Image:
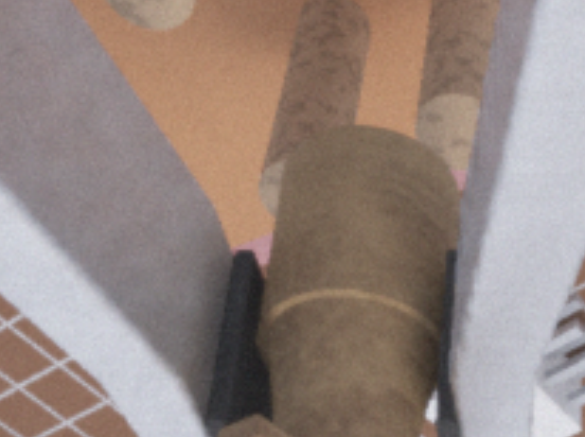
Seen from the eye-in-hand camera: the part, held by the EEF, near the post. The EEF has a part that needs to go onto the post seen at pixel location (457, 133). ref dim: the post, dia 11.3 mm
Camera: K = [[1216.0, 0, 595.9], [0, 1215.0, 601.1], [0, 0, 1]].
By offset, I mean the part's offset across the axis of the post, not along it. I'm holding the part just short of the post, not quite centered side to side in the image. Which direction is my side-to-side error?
Leftward.
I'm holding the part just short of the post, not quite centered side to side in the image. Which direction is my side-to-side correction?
Rightward.
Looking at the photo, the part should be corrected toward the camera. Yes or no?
No
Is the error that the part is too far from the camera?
No
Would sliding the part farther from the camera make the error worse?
No
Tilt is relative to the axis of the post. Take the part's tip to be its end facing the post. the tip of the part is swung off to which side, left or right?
left
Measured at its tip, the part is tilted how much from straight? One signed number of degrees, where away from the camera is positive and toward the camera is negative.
-8°
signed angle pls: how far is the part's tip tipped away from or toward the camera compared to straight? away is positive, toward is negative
-8°
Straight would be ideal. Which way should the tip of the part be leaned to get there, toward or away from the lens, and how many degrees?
Away from the lens, 8°
